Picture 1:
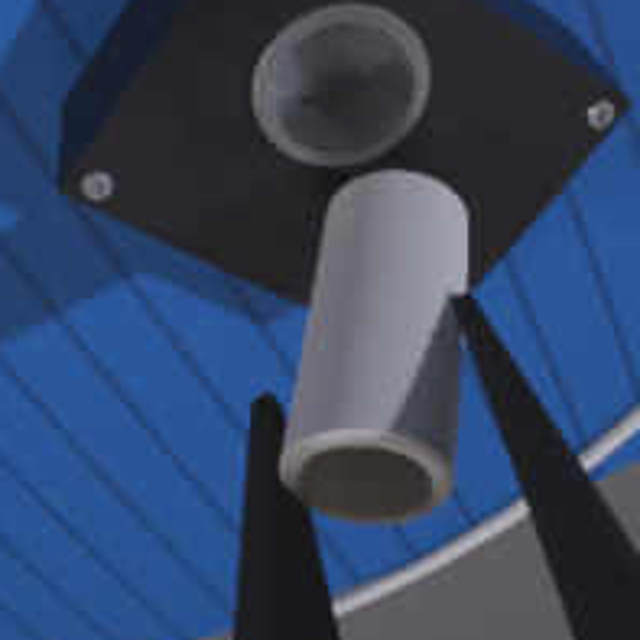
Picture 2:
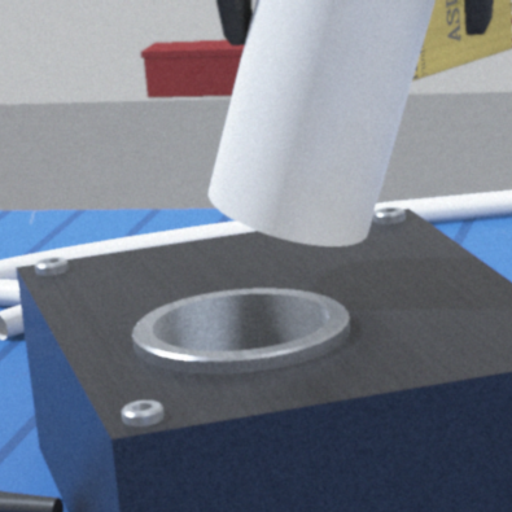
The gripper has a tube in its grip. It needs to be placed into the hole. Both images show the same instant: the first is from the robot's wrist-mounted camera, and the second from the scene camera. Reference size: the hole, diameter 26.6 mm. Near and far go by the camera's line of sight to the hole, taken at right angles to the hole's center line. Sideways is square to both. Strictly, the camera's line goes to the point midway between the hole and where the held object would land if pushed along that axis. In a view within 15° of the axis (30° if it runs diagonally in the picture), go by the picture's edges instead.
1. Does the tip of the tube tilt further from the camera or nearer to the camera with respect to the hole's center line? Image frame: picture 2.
further
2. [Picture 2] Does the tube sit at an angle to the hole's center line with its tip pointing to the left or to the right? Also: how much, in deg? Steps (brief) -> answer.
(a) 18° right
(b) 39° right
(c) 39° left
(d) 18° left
Tip at [288, 212]
30 mm back along its center line: [337, 30]
If it were straight, that would be at [274, 21]
The difference has a component of 61.6 px to the right
At about 6.56 px/mm, that's 61.6 / 6.56 = 9.4 mm
Its tail end leans asin(9.4 / 30) = 18° that way, so its tip points to the left
Answer: d
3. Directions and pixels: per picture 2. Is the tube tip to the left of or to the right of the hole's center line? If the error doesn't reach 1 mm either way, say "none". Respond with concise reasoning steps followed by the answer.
Tip at [288, 212], hole at [240, 321]
Gap along the axis ≈ 9.8 mm
Pushed straight in, it lands at [293, 271]
Its miss has a component of 56.3 px to the right
Scale that way ≈ 6.44 px/mm
Offset = 56.3 / 6.44 = 8.7 mm
Answer: right
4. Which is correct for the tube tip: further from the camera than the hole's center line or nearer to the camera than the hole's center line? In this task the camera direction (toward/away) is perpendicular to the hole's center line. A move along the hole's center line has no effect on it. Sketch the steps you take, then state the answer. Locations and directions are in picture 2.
Picture 2: tip at [288, 212], hole at [240, 321]
Picture 1: tip at [397, 224], hole at [343, 90]
Let g be the gap along the axis, d the offset away from picture 2's camera, and s the offset to the right in picture 2
s ≈ 8.8 mm
In picture 2 it looks 16.6 mm out along the axis: 0.95 g + 0.31 d = 16.6
In picture 1 it looks 26.5 mm out along the axis: 0.52 g + 0.8 d + 0.29 s = 26.5
Solving: g = 9.8 mm, d = 23.6 mm
Answer: further
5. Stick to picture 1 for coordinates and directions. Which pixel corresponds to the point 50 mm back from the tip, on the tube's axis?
[369, 452]
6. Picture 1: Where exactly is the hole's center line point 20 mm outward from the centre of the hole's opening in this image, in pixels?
[367, 149]
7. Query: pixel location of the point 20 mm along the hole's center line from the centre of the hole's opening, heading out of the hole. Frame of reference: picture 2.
[229, 191]
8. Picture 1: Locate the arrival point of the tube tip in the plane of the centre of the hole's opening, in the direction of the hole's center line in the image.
[385, 194]
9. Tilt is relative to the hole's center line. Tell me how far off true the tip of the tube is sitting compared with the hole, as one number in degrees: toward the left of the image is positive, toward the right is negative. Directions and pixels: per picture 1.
-19°
